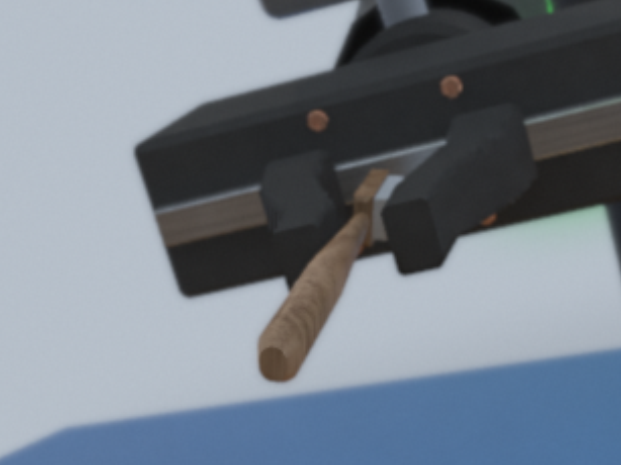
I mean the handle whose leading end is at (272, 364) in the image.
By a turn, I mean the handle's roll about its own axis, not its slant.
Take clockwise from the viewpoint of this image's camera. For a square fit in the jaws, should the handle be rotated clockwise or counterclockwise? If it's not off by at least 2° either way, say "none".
counterclockwise
